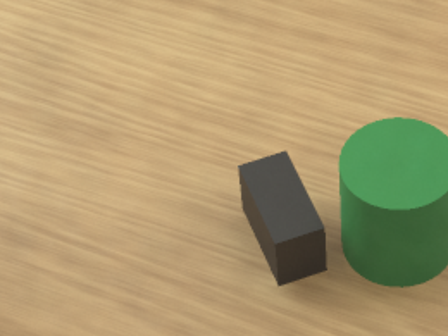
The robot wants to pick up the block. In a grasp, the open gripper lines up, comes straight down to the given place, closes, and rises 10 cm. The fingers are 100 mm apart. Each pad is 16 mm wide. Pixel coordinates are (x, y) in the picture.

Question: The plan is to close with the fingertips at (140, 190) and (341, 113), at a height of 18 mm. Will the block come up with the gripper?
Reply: No
